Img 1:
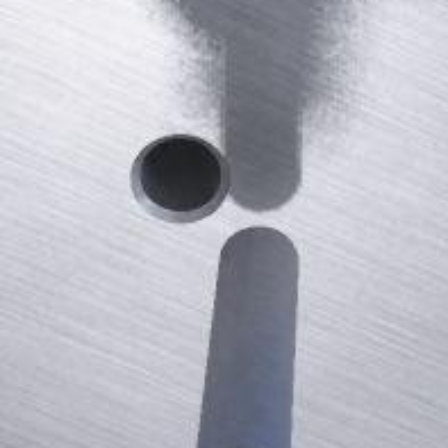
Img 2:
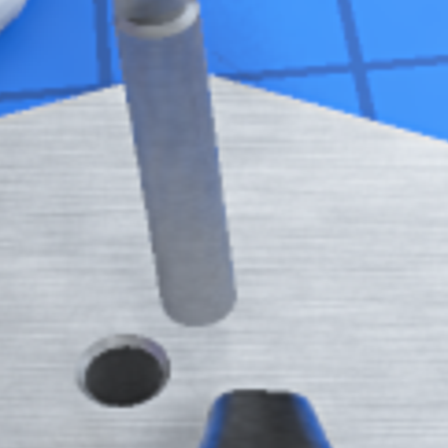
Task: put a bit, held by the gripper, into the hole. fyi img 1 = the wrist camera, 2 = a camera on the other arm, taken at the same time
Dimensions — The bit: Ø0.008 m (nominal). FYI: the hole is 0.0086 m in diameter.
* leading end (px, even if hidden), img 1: [259, 258]
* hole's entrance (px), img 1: [180, 179]
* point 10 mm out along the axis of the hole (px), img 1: [178, 224]
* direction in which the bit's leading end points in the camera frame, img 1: [0.08, -0.47, 0.88]
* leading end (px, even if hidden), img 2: [199, 303]
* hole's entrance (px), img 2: [123, 370]
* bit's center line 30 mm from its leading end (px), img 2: [168, 97]
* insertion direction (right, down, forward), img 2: [0.03, 0.74, 0.67]
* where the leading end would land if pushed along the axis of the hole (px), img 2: [203, 367]
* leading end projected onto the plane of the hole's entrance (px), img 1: [257, 208]
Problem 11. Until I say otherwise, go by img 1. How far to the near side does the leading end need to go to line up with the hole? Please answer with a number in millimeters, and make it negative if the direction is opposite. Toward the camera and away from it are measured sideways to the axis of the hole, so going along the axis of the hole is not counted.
3
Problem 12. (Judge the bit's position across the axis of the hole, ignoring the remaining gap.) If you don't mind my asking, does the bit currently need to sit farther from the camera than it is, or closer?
closer
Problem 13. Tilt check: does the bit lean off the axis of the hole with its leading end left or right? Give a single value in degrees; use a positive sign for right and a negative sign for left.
3
